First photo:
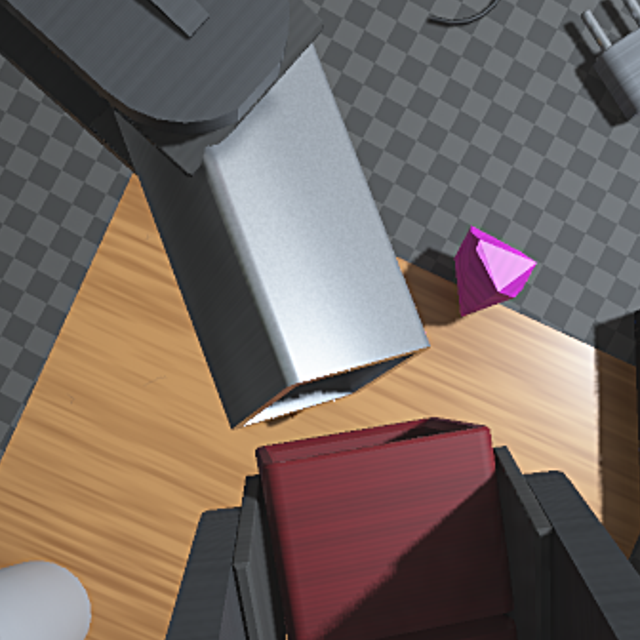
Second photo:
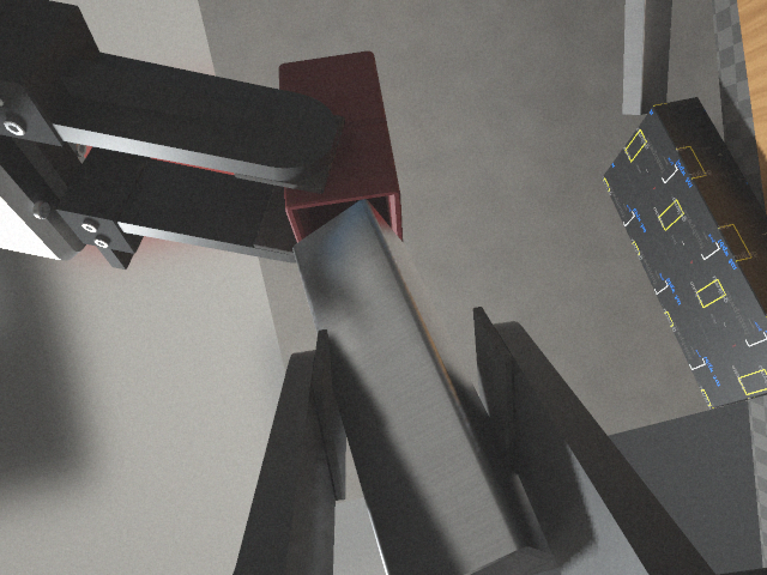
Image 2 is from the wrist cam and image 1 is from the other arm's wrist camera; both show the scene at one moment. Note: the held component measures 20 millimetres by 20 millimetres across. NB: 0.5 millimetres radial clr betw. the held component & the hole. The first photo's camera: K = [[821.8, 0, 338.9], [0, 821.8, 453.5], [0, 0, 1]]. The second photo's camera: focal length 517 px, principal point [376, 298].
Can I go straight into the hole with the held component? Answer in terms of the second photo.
Not yet. Swing the held component's tail end 10° left and 11° farther from the camera, pivoting on its tip. Roll it 23° clockwise, as seen from its tail end. Move the held component 3 mm farther from the camera. Then slide it straight in.
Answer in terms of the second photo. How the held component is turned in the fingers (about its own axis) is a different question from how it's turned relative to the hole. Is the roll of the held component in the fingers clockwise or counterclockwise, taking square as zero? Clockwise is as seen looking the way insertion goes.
counterclockwise
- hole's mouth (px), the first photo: [360, 437]
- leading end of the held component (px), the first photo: [327, 389]
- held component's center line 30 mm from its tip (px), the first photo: [243, 165]
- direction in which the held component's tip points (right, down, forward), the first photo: [0.35, 0.93, -0.06]
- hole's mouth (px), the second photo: [349, 232]
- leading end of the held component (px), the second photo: [350, 247]
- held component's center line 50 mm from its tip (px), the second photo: [428, 444]
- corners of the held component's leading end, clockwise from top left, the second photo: [289, 248], [365, 196], [406, 246], [338, 290]
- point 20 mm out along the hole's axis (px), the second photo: [358, 305]
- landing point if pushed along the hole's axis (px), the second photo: [348, 225]
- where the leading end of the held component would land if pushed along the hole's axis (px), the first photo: [336, 441]
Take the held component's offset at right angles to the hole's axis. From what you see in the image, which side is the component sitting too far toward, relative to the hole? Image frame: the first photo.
The left
